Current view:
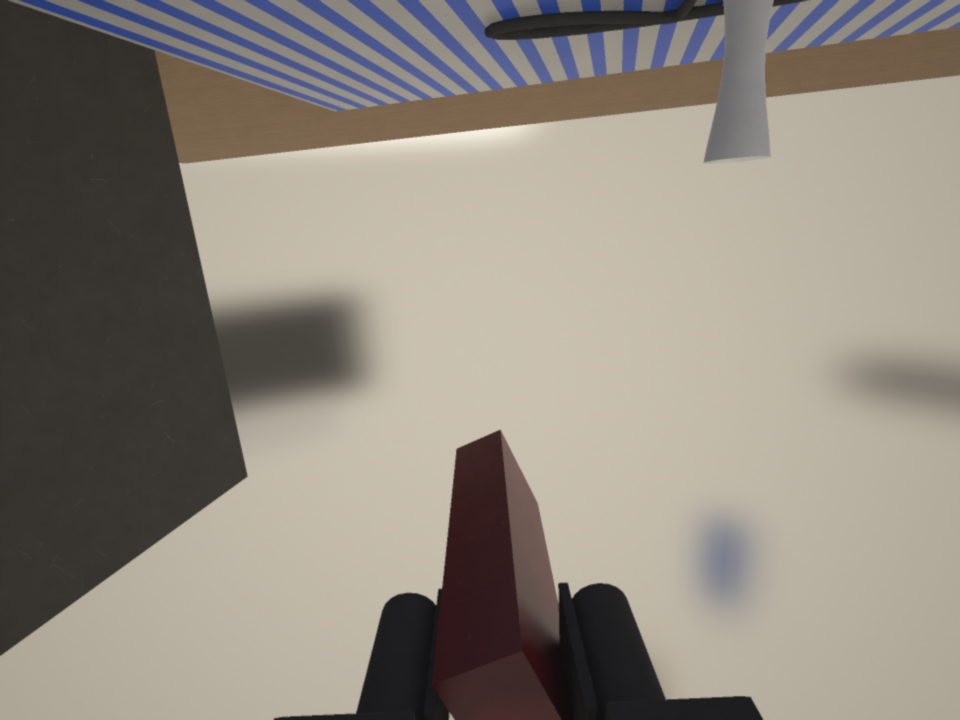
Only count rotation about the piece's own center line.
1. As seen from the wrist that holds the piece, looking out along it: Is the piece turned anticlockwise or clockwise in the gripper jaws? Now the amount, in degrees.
Anticlockwise, 22°

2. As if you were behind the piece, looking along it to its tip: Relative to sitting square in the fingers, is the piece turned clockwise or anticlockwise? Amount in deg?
Anticlockwise, 22°
